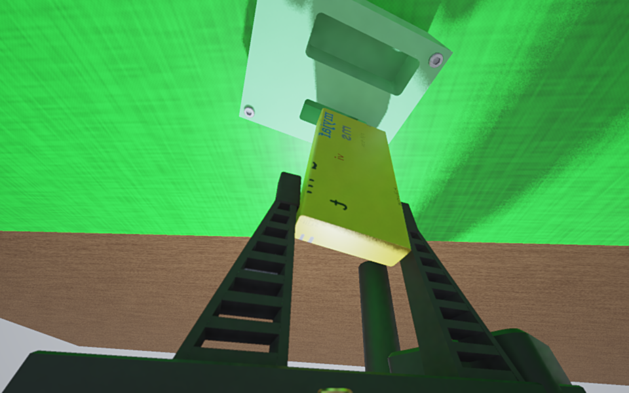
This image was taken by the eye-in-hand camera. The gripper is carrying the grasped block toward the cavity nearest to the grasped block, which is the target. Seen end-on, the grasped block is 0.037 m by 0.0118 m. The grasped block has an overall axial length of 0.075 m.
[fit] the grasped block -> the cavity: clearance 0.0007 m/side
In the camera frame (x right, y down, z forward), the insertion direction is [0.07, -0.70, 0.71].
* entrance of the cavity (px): [333, 120]
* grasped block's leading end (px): [350, 129]
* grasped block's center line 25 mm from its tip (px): [350, 154]
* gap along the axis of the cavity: 0.0099 m
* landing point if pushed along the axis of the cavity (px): [350, 120]
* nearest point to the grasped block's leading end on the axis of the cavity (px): [332, 129]
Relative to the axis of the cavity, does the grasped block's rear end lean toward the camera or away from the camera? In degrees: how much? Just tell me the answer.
toward, 1.3 degrees
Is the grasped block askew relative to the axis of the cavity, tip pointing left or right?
right
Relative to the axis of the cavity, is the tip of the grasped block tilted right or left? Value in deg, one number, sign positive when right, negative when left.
2.3
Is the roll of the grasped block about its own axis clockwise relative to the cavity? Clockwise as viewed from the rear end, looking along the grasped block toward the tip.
no
